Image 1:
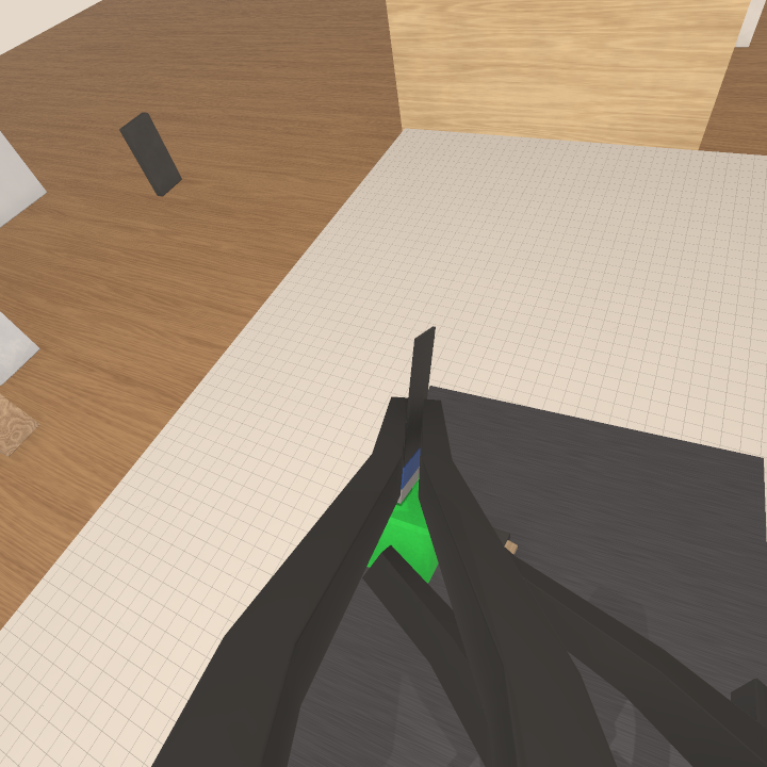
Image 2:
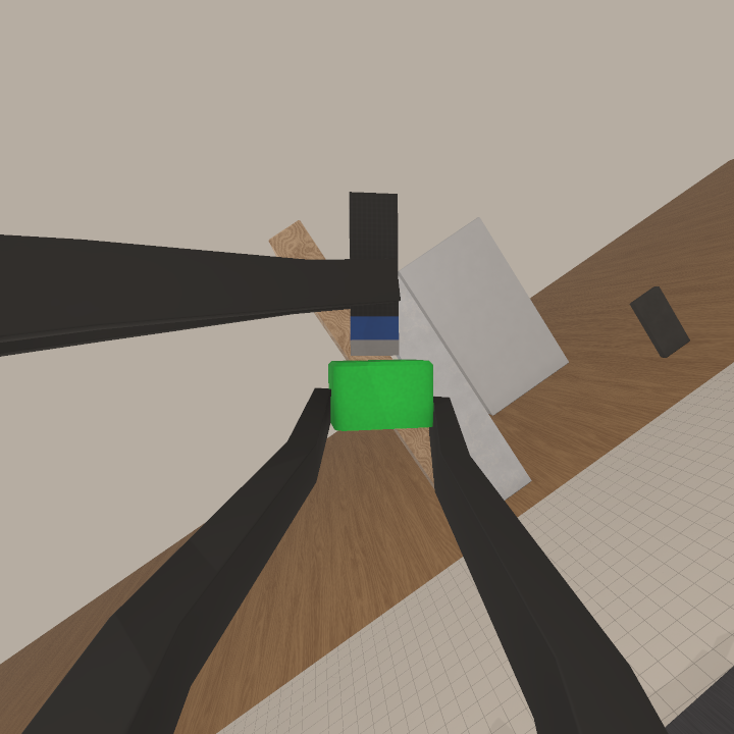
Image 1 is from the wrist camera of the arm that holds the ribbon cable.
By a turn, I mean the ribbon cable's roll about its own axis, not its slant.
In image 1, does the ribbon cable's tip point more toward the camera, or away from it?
away
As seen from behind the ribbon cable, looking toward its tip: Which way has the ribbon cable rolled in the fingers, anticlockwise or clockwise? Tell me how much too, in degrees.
clockwise, 19 degrees
